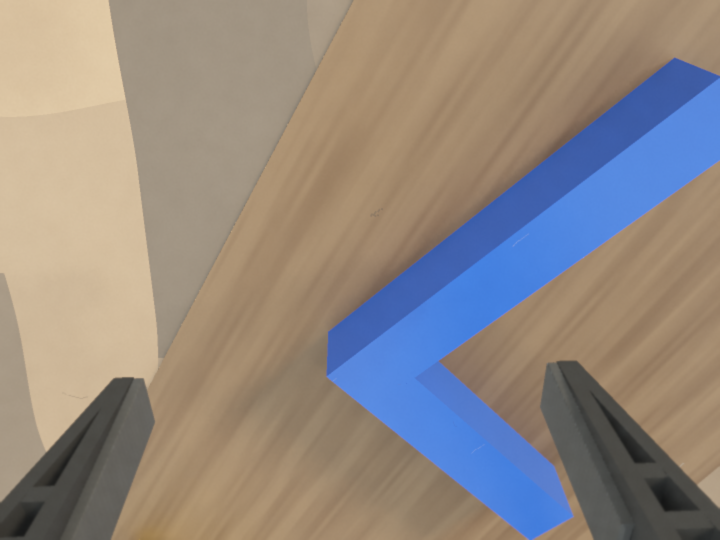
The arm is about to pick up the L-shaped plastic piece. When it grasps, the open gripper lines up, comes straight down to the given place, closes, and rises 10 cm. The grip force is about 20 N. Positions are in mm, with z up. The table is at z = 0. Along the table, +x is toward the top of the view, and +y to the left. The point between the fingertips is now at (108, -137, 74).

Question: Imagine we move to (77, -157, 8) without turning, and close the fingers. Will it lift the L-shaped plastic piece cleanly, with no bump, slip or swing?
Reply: Yes

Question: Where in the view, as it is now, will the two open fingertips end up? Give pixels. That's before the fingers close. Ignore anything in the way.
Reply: (290, 329) and (533, 320)

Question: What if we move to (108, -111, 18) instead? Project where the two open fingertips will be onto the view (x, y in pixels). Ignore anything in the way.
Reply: (114, 261) and (393, 251)
